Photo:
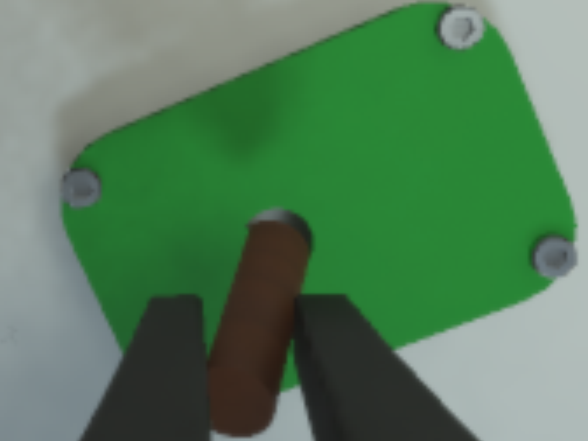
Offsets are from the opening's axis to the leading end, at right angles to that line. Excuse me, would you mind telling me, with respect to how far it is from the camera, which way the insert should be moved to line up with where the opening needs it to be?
Farther from the camera
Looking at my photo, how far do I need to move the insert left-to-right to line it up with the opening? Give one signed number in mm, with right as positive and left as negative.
+1.0 mm
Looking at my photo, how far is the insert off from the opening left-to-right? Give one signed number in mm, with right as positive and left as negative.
-1.0 mm
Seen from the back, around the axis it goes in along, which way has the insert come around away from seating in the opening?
Clockwise
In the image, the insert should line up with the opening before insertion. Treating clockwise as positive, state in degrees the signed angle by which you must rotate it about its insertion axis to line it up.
-22°
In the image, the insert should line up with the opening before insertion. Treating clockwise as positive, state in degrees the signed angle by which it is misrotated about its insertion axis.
+22°
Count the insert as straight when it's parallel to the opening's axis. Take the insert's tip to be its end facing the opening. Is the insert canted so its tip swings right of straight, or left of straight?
Right
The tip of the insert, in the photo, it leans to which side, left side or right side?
right
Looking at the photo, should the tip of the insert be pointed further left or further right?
It should be pointed further left.
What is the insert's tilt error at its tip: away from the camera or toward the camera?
The tip is off by 12° toward the camera.
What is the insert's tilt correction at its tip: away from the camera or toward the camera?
The tip needs 12° away from the camera.
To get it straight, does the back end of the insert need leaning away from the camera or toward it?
Toward the camera
